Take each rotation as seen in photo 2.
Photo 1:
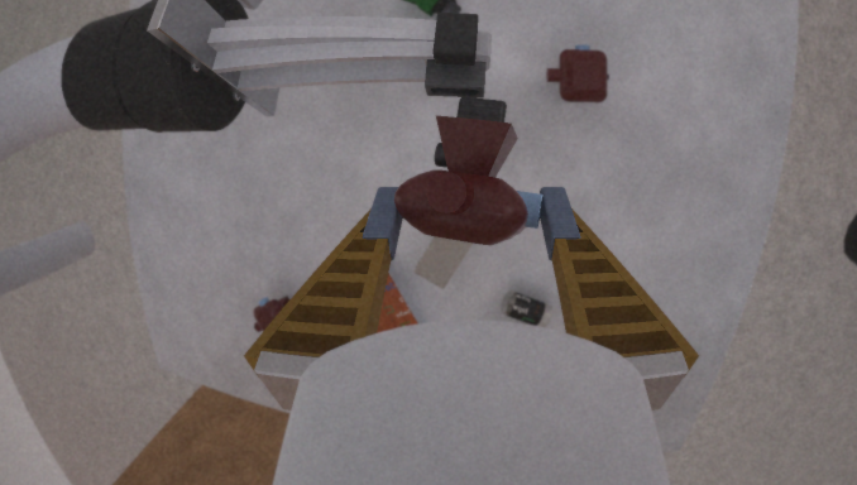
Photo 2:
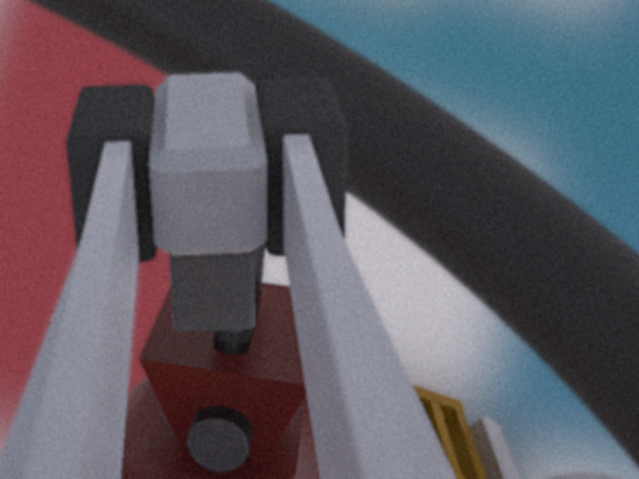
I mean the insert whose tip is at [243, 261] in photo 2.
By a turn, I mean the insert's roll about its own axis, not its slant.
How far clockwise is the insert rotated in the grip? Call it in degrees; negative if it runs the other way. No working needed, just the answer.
12

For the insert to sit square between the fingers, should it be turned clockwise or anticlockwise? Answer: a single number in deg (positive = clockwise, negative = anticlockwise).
-12
